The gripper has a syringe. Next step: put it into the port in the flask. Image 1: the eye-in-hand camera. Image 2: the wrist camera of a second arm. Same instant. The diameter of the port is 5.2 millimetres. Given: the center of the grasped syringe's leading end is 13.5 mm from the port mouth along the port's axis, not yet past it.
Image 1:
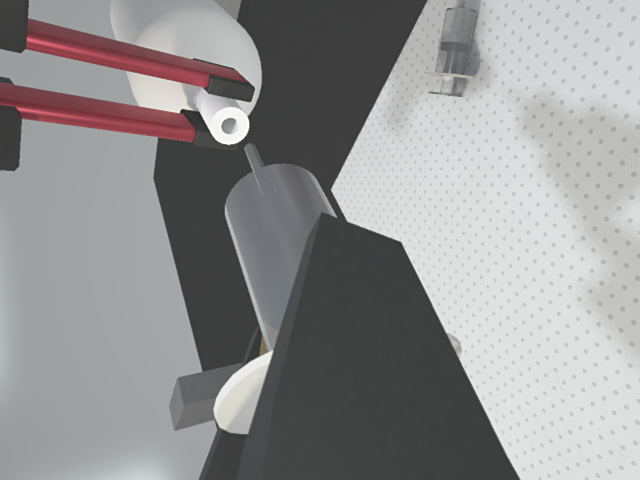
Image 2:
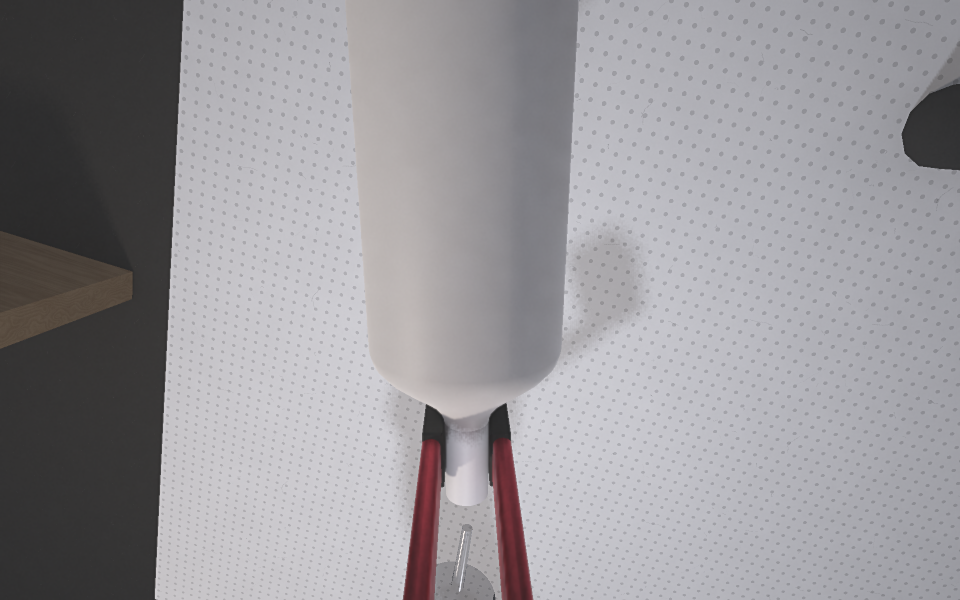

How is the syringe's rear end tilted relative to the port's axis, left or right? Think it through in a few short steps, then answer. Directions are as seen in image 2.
Tip at (467, 527)
20 mm back along its center line: (457, 584)
If it were straight, that would be at (467, 584)
The difference has a component of 10.4 px left
At about 3.43 px/mm, that's 10.4 / 3.43 = 3.0 mm
Its rear end leans asin(3.0 / 20) = 9° that way, so its tip points right
Answer: Left

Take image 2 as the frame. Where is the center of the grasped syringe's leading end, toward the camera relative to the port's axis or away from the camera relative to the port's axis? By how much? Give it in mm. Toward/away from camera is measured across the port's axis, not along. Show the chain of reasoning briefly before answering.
Image 2: tip at (467, 527), port at (467, 491)
Image 1: tip at (250, 147), port at (230, 126)
Let g be the gap along the axis, d the offset away from image 2's camera, and s the offset to the right in image 2
s ≈ 0.0 mm
In image 2 it looks 9.4 mm out along the axis: 0.79 g - 0.61 d = 9.4
In image 1 it looks 7.5 mm out along the axis: 0.46 g + 0.64 d - 0.61 s = 7.5
Solving: g = 13.5 mm, d = 2.0 mm
Answer: Away, 2.0 mm

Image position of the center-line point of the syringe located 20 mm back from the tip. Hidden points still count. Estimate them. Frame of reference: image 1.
(269, 194)

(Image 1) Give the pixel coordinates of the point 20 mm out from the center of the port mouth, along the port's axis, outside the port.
(250, 157)

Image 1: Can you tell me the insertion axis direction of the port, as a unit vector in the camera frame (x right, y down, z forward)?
[-0.40, -0.59, 0.70]

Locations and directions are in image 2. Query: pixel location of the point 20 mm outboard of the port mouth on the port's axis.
(467, 552)

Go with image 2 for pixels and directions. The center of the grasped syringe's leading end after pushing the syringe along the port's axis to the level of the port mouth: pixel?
(467, 486)

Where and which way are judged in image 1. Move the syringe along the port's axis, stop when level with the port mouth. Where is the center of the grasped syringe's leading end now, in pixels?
(236, 127)
